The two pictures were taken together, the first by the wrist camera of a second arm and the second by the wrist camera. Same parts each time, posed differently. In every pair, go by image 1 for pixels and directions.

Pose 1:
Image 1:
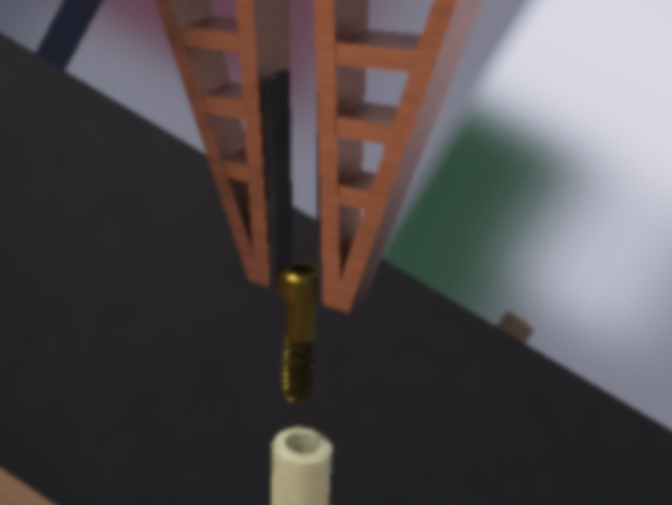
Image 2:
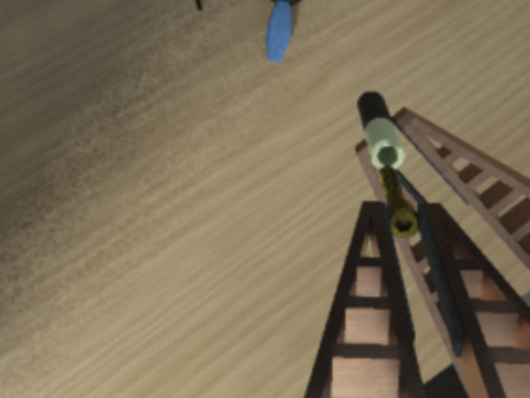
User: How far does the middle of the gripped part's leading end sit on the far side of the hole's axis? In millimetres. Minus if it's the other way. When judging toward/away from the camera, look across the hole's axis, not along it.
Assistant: +0.5
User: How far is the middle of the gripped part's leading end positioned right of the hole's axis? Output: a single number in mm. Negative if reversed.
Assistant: -1.1
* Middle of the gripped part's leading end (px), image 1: (296, 394)
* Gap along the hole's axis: 7.3 mm

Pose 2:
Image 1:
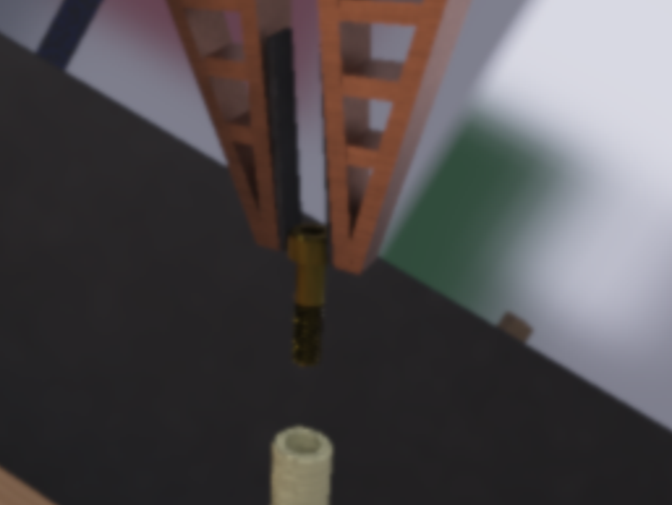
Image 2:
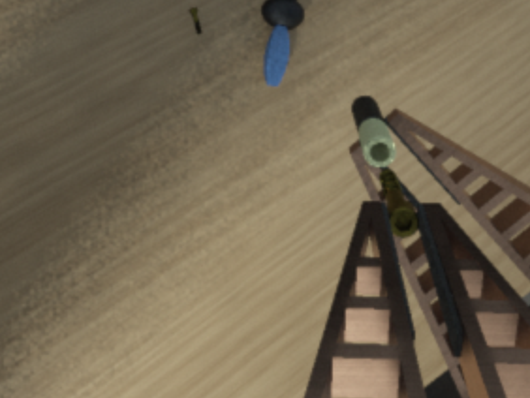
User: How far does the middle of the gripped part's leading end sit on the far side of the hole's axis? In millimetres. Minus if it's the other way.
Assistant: +0.4
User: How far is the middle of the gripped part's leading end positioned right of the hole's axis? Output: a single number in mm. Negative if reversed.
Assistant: -0.1
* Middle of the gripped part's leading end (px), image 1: (306, 359)
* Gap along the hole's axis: 12.8 mm

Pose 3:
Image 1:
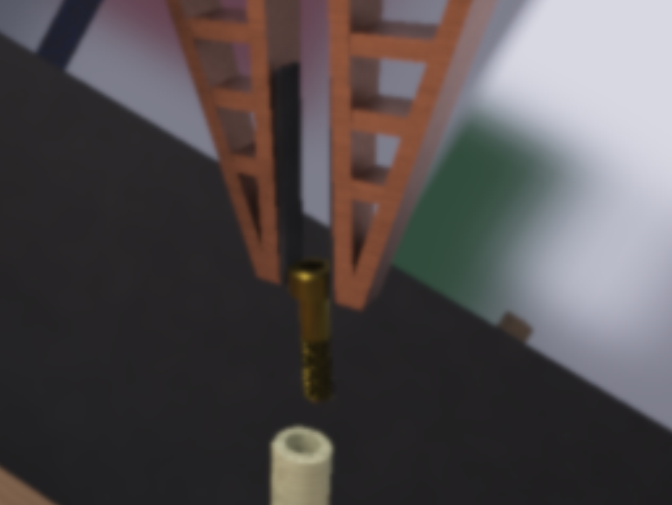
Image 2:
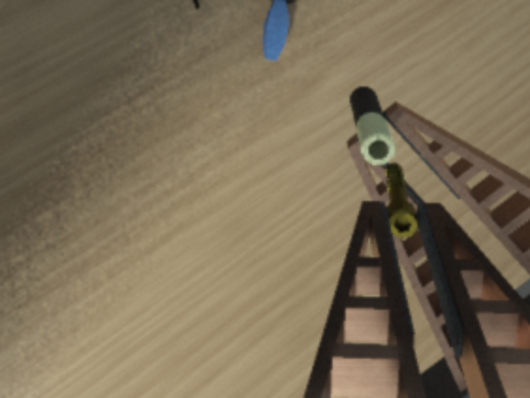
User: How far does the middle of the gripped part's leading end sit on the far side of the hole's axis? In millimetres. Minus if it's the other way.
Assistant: -1.1
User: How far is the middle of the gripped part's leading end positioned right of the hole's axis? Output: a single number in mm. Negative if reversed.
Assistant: +1.8
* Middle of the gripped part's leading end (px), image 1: (318, 394)
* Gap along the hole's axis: 8.6 mm

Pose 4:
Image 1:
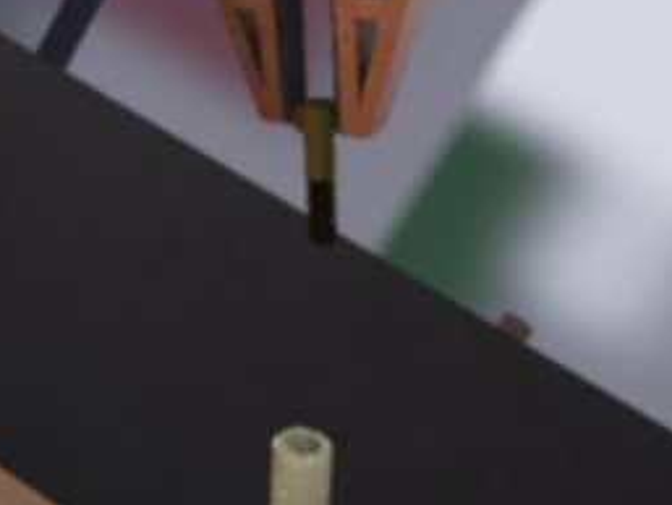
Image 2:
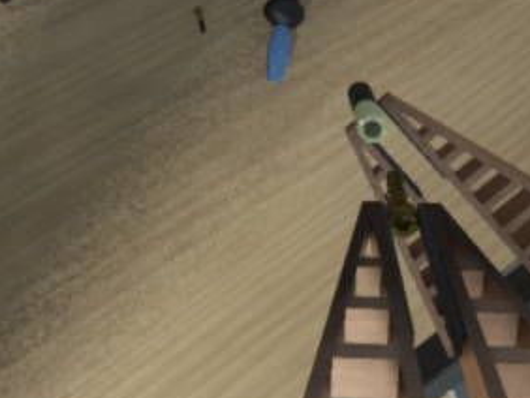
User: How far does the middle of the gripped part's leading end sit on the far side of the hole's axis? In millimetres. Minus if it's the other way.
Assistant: +0.7
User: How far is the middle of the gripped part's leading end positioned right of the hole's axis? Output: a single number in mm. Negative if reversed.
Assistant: +1.1
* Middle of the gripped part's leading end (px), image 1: (322, 243)
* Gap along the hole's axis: 29.7 mm
